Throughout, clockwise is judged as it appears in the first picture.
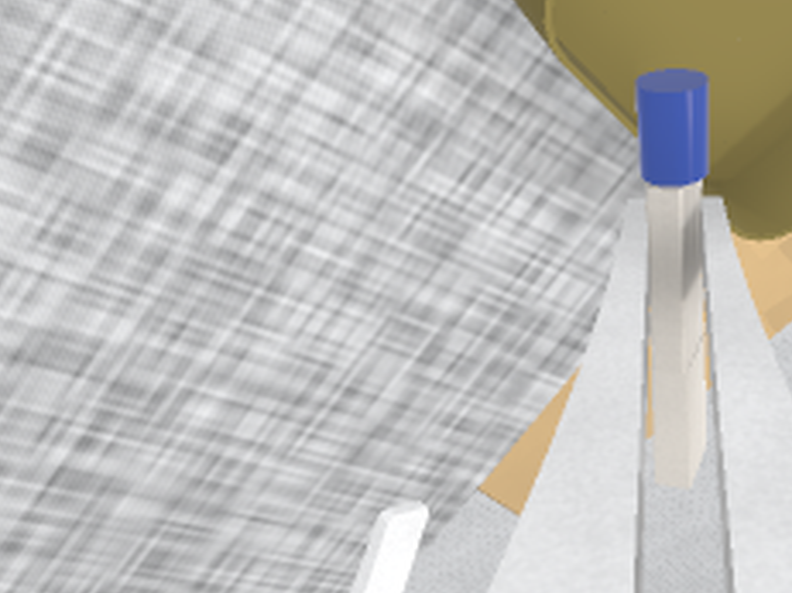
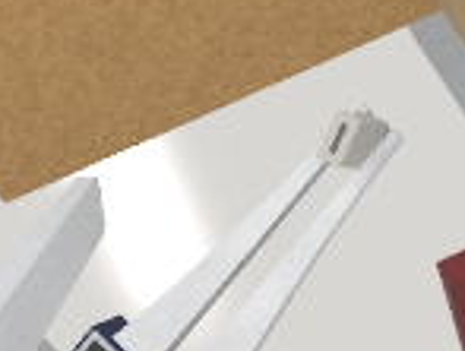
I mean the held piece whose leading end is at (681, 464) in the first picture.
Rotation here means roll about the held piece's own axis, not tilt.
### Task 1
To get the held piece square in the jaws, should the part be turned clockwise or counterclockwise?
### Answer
counterclockwise
